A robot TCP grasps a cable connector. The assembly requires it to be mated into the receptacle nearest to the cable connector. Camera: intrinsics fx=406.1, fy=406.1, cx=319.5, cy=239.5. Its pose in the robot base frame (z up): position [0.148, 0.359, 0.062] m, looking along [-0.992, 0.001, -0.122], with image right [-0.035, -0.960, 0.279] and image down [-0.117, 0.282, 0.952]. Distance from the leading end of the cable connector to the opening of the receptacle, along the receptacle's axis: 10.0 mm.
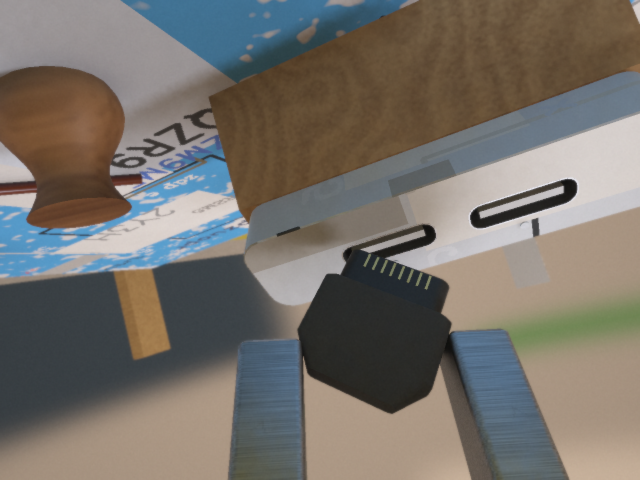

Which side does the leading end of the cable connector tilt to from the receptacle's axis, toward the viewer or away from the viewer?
toward

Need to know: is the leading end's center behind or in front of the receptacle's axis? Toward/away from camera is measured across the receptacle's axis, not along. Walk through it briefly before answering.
Leading end at (398, 271), receptacle at (388, 246)
Gap along the axis ≈ 10.0 mm
Pushed straight in, it lands at (391, 241)
Its miss has a component of 3.6 px toward the viewer
Scale that way ≈ 2.93 px/mm
Offset = 3.6 / 2.93 = 1.2 mm
So: in front

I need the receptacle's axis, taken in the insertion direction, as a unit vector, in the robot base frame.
[-0.66, -0.17, -0.73]

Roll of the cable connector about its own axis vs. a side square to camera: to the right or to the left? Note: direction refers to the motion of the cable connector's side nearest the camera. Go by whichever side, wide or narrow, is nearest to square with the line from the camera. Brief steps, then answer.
Across its leading end, its midline runs from (351, 254) to (448, 289)
Square to the camera, that would run from (351, 252) to (447, 291)
So it's rolled about 5° to the left
So: left

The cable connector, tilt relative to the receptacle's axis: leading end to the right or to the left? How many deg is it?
right, 29°

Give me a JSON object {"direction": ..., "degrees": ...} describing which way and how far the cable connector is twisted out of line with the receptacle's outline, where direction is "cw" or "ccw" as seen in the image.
{"direction": "cw", "degrees": 24}

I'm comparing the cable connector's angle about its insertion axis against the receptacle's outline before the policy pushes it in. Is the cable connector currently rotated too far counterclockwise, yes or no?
No.

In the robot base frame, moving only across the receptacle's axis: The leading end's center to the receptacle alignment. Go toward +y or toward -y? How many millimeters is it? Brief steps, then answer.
Move to the right ≈ -1.0 mm, along [0.15, -0.98, 0.09]
Move away from the viewer ≈ 1.2 mm, along [-0.74, -0.05, 0.67]
y: -1.0 × -0.98 + 1.2 × -0.05 = 0.9 mm
So: +y, 0.9 mm

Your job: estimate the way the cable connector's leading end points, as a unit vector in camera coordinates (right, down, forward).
[0.42, -0.75, 0.51]

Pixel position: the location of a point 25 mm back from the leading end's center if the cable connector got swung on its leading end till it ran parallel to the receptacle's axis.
(420, 371)
